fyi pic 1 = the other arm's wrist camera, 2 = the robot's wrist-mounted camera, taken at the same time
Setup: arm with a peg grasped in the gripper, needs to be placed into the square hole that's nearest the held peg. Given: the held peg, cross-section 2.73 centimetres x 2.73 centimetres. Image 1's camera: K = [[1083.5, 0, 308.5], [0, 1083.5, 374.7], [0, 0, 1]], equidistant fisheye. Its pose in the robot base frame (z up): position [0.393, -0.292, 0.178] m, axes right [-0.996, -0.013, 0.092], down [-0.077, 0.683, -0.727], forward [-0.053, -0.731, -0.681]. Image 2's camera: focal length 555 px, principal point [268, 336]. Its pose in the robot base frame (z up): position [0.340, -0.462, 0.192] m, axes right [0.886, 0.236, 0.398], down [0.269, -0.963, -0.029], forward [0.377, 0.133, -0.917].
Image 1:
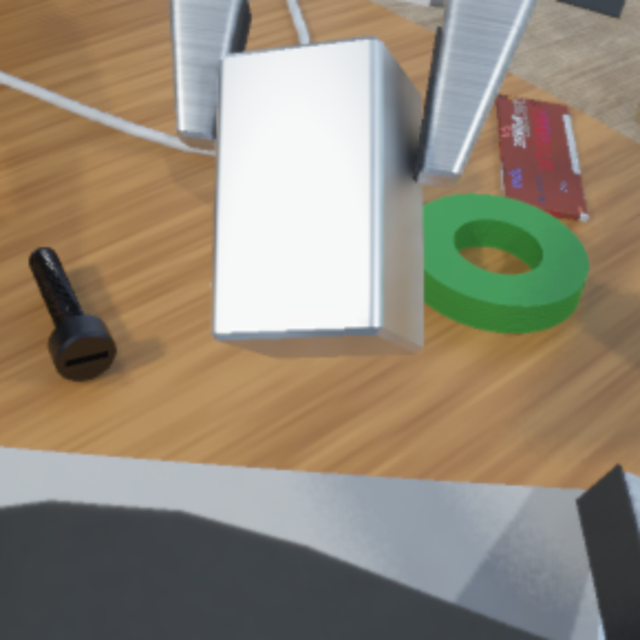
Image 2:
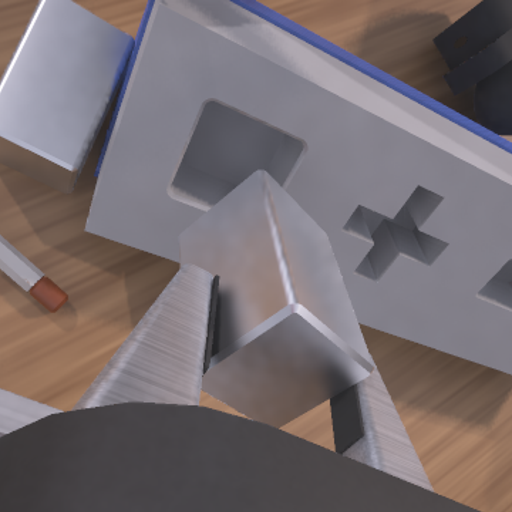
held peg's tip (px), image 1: [321, 347]
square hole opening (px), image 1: [354, 475]
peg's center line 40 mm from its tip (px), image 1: [323, 106]
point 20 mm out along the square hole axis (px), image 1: [363, 344]
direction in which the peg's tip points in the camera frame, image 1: [-0.01, 1.00, -0.10]
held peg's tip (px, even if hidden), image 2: [253, 235]
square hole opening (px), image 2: [236, 170]
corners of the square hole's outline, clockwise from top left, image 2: [208, 99], [306, 145], [259, 228], [168, 193]
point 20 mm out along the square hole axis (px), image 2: [240, 210]
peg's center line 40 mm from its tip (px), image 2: [278, 354]
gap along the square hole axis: 19.6 mm
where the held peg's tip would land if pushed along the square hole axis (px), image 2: [248, 194]
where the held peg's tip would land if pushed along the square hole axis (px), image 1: [312, 472]

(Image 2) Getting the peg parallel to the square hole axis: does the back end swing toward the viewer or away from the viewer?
toward

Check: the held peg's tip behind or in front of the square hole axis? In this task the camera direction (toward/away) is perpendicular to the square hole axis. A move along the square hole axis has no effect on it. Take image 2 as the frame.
behind

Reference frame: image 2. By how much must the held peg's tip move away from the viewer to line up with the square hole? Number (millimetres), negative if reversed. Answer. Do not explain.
-7.5

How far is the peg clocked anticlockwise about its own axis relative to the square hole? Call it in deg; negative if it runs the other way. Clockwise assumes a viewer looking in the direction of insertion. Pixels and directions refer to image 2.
-23.3

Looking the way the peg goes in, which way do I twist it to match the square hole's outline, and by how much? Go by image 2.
Counterclockwise, 23.3°

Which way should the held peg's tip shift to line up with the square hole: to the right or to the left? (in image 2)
left

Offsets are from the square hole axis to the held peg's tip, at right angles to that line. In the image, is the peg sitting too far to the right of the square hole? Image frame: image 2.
Yes

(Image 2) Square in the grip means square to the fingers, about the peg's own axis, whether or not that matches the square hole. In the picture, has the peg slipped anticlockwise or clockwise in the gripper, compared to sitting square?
clockwise

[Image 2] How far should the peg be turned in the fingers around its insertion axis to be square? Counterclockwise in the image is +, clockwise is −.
17.7°

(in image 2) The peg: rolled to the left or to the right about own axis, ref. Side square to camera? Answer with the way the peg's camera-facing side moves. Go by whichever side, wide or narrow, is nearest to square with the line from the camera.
left

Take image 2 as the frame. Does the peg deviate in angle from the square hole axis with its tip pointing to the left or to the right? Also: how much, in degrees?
left, 2.6°

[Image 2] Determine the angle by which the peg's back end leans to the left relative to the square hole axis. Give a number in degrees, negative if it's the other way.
-2.6
